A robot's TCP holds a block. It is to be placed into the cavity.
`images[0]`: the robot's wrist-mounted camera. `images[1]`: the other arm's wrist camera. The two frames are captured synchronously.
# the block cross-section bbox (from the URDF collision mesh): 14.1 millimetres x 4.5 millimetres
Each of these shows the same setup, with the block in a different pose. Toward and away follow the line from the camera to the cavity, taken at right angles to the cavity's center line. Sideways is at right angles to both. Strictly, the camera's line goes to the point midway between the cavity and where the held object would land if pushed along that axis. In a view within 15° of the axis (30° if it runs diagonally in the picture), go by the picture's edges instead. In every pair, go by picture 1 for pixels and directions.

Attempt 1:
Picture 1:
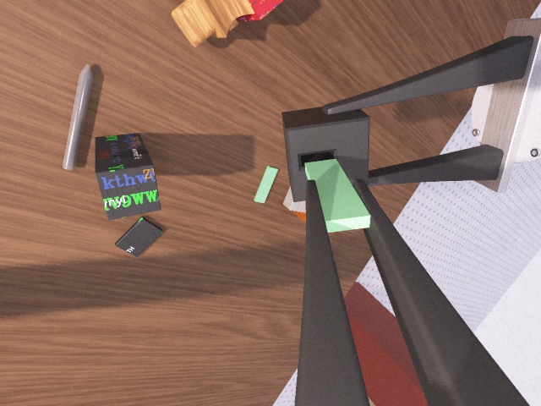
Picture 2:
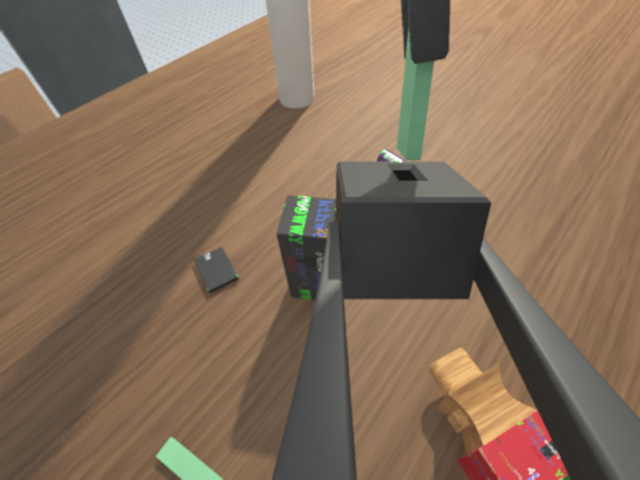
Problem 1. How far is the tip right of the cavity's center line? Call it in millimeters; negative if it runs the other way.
0.1
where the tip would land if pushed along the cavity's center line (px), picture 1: (318, 160)
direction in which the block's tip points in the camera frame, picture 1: [-0.03, -0.49, 0.87]

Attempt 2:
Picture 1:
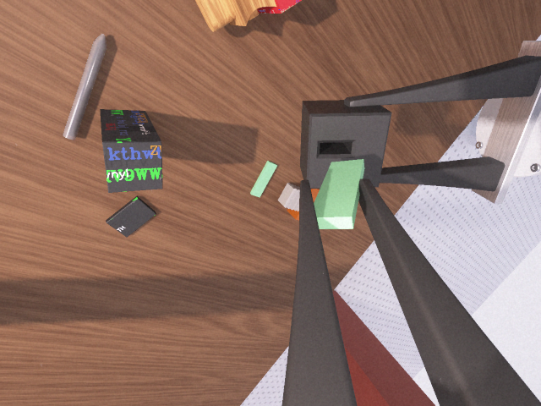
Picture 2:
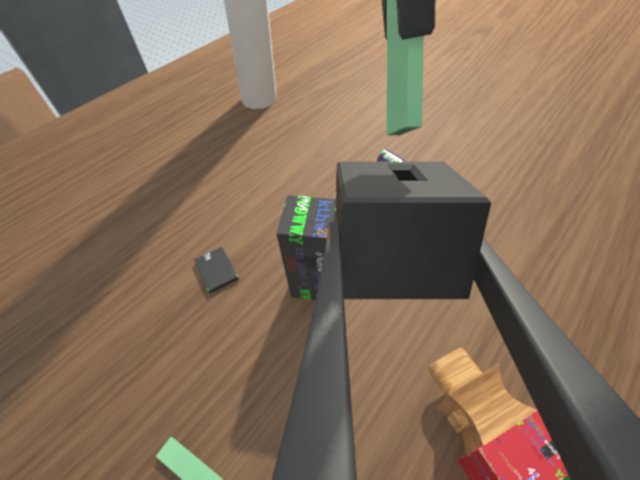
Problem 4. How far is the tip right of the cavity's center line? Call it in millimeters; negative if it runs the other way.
2.8
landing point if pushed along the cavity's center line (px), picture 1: (341, 155)
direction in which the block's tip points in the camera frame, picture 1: [0.32, -0.48, 0.81]

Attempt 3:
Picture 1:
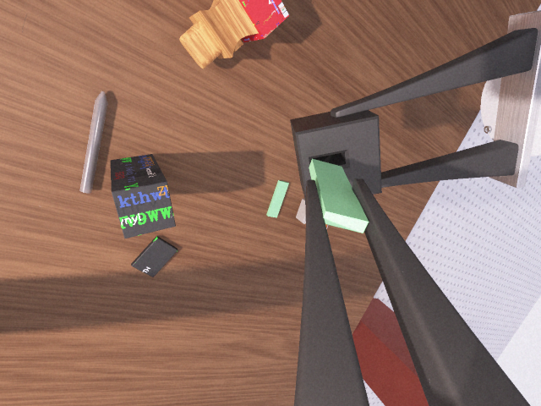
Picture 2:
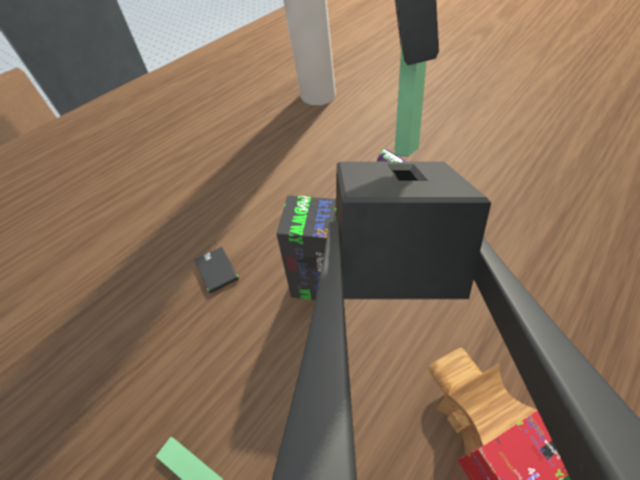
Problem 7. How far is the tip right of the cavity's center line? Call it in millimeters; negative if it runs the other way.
-2.7
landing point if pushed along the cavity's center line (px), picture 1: (323, 163)
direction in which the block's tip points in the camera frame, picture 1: [0.03, -0.46, 0.89]

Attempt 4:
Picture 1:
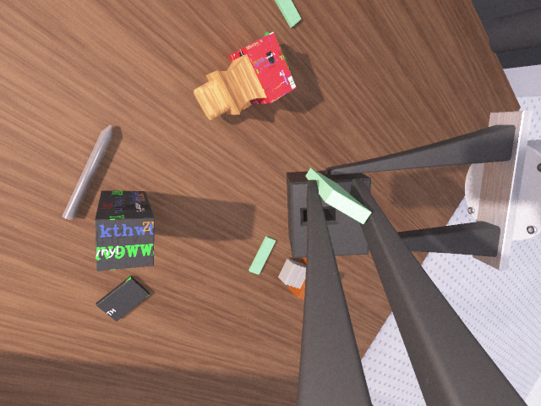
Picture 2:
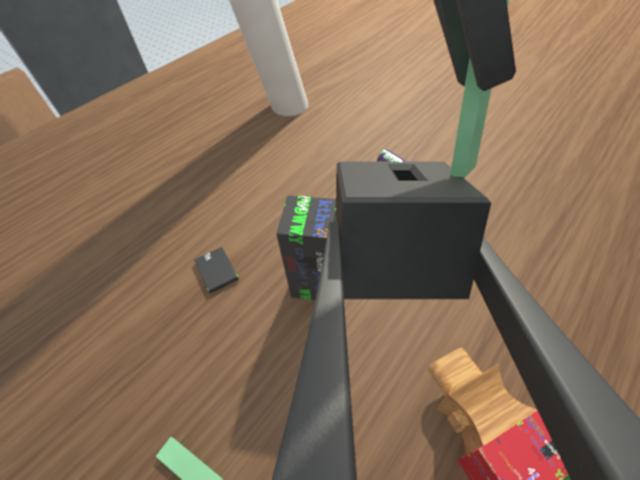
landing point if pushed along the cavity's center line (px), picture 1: (320, 179)
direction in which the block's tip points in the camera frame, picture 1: [-0.01, -0.25, 0.97]
